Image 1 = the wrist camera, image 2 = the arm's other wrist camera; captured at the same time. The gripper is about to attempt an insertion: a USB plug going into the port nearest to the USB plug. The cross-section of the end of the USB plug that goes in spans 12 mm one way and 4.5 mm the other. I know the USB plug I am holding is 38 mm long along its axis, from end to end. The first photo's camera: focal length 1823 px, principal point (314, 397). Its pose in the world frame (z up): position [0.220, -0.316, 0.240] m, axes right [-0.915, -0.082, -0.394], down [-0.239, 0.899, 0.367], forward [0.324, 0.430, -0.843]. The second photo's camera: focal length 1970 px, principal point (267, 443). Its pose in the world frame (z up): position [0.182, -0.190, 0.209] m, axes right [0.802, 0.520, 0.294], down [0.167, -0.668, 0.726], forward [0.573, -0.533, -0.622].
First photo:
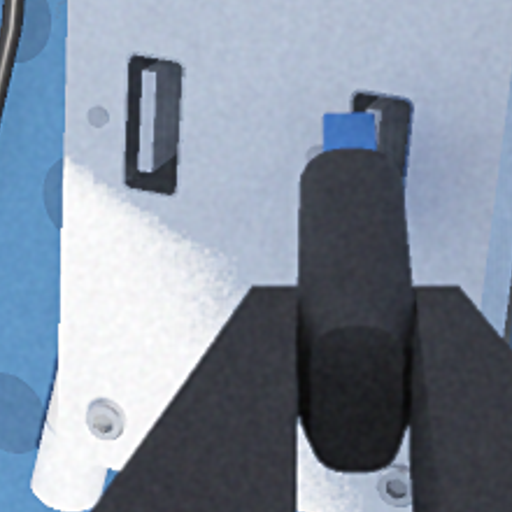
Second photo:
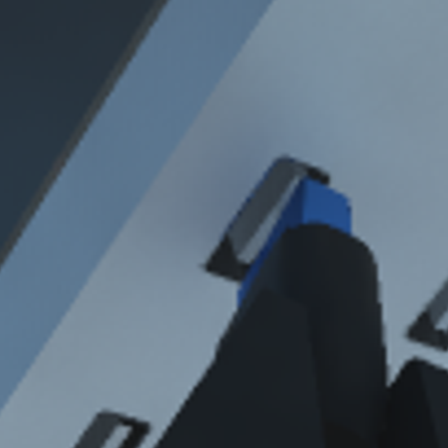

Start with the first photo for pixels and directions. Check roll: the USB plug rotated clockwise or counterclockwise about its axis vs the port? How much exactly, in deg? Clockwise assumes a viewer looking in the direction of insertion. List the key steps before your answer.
Across its tip, its midline runs from (322, 174) to (373, 174)
Matched to the port, that would run from (322, 173) to (373, 176)
So it's rolled about 4° counterclockwise
Final answer: Counterclockwise, 4°

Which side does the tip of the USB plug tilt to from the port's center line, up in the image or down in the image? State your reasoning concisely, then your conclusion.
Tip at (348, 174)
30 mm back along its center line: (354, 343)
If it were straight, that would be at (232, 288)
The difference has a component of 49.1 px down in the image
At about 12.51 px/mm, that's 49.1 / 12.51 = 3.9 mm
Its back end leans asin(3.9 / 30) = 7° that way, so its tip points up in the image
Final answer: Up

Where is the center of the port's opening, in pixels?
(375, 165)

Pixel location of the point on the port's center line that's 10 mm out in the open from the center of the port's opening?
(343, 198)

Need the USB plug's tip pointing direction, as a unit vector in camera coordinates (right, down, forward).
[0.00, -0.52, 0.85]

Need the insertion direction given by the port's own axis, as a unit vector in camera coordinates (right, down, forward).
[0.30, -0.39, 0.87]

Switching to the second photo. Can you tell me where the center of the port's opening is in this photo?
(265, 223)

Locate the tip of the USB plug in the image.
(293, 244)

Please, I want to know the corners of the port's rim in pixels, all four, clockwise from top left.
(279, 157), (332, 176), (252, 286), (200, 269)

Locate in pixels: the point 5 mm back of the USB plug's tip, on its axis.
(293, 271)

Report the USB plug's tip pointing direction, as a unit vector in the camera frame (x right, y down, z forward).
[0.00, -0.52, 0.85]

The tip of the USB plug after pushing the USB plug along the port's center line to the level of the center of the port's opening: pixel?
(286, 226)

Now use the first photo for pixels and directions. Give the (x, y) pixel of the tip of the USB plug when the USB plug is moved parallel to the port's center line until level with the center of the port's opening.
(355, 167)

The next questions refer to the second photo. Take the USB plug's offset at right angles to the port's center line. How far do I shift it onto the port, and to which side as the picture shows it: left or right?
1.6 mm to the left
